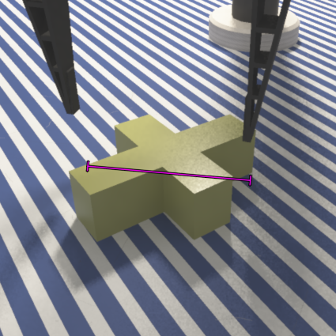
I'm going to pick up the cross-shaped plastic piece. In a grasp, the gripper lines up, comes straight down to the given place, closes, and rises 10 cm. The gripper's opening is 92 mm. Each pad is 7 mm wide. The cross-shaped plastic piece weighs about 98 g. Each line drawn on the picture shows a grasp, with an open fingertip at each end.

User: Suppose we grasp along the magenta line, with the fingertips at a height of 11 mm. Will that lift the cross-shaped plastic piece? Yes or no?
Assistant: Yes
